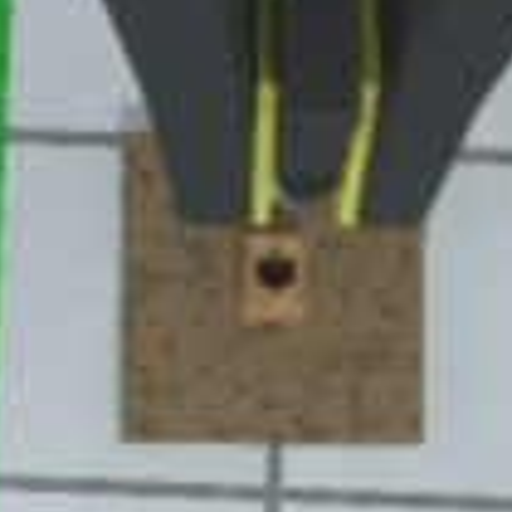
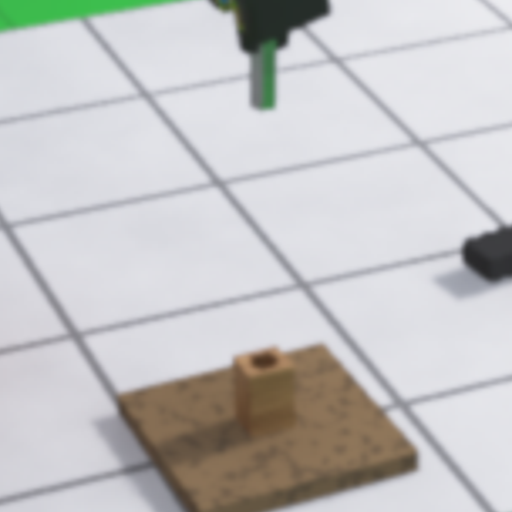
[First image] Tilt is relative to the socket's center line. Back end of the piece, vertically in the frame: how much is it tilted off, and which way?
2°, down
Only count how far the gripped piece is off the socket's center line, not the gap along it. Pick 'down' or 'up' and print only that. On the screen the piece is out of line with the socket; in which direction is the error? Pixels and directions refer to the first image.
down
